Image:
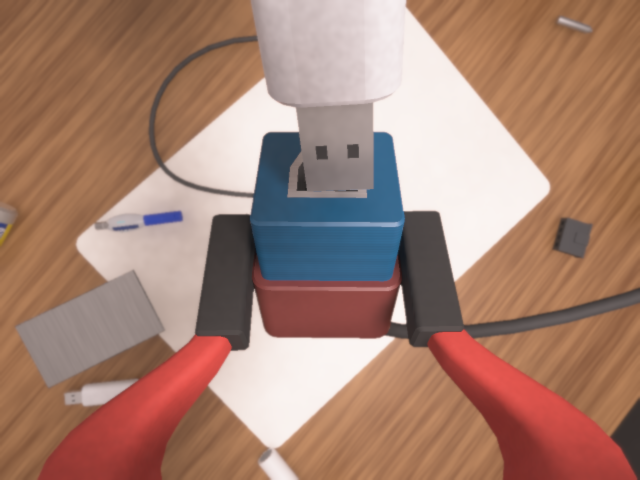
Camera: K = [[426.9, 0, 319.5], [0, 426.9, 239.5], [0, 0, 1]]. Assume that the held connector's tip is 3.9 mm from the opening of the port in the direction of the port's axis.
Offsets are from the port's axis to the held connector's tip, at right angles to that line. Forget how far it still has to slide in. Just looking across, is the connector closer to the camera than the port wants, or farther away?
closer
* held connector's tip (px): (340, 173)
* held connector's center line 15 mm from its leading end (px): (332, 55)
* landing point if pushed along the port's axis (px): (339, 195)

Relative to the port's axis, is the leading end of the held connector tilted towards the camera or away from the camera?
towards

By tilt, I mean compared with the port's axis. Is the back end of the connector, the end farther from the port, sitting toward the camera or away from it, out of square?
Away from it

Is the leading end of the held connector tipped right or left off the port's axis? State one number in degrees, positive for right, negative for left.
5
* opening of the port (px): (327, 172)
